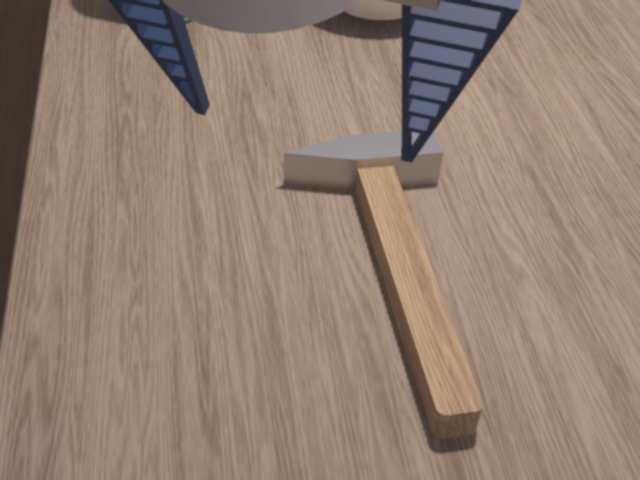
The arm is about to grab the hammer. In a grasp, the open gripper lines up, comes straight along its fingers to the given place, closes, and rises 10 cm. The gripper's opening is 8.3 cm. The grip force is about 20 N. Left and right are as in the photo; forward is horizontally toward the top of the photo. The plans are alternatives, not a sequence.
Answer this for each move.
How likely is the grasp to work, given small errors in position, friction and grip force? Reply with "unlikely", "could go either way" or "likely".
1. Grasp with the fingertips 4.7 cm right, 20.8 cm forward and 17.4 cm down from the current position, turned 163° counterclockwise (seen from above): could go either way
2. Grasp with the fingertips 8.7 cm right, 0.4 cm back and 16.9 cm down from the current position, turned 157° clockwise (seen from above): unlikely
